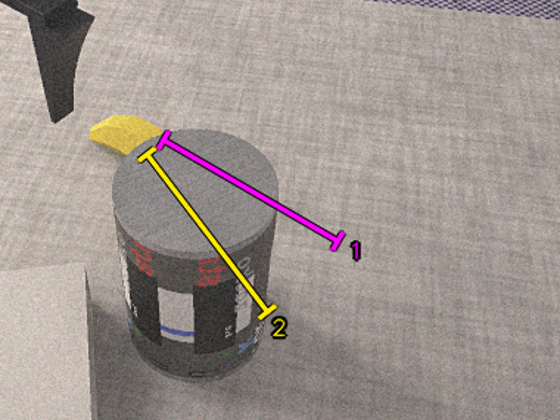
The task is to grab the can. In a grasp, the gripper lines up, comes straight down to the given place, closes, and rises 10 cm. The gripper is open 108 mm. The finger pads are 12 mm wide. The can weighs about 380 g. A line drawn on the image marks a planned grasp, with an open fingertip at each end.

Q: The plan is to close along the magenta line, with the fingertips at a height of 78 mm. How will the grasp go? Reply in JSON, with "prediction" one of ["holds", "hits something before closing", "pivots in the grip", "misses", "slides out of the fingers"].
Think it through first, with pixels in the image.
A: Open fingertips: (163, 140) and (337, 241)
Way in: clear.
The fingers overlap it by 32 mm from their tips.
They meet a corner or a slope.
That's too steep for friction to hold.
Answer: {"prediction": "slides out of the fingers"}
